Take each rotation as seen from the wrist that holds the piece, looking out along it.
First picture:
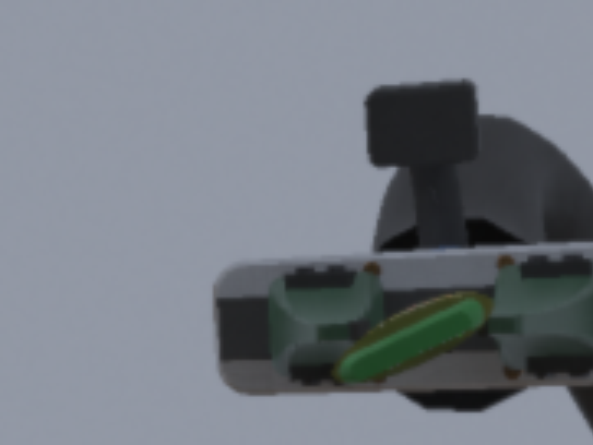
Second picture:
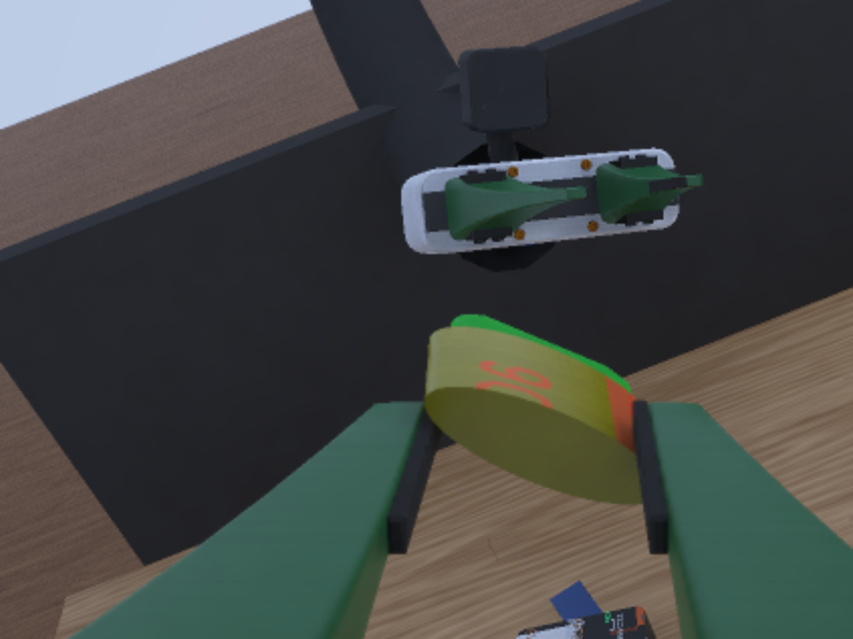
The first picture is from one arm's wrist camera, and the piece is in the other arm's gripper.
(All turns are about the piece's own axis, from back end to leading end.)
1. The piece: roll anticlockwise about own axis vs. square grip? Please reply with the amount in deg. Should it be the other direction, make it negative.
-24

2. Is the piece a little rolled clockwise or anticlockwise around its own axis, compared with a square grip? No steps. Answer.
Clockwise
